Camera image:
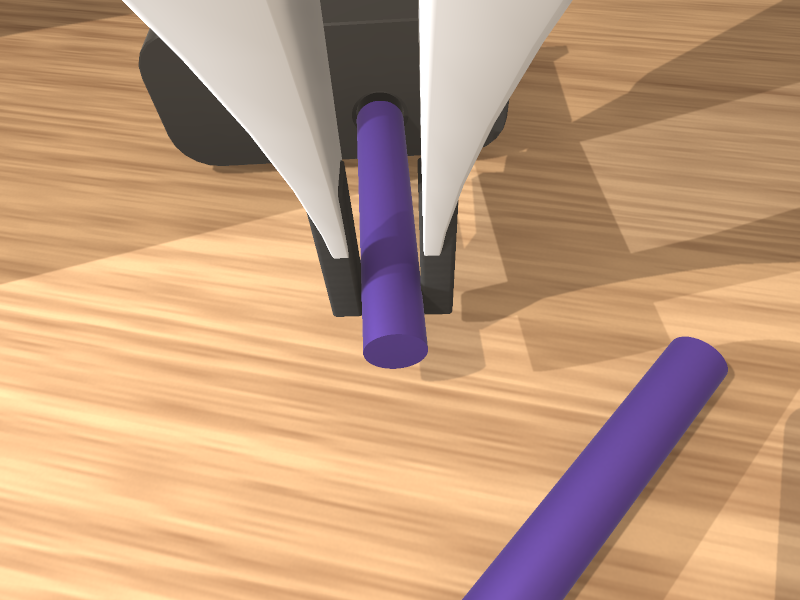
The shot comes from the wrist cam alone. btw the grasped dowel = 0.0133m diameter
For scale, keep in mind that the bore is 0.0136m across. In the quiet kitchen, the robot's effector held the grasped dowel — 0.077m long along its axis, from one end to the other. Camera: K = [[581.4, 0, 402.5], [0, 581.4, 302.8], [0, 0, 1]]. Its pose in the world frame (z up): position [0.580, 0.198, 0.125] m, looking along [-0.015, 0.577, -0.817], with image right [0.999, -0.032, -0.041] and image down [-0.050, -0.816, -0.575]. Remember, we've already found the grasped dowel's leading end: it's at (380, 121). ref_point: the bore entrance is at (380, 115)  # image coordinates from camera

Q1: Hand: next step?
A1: It's lined up and straight, so guide it straight in.
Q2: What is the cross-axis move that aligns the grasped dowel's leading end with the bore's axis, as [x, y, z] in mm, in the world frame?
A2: [0.0, 0.0, 0.0]
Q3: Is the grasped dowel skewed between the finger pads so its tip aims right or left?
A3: Left
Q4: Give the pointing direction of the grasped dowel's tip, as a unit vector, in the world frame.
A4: [-0.03, 1.00, -0.02]
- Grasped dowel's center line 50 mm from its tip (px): (389, 253)
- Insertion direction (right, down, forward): [-0.03, -0.82, 0.58]
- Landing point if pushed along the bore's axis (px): (380, 115)
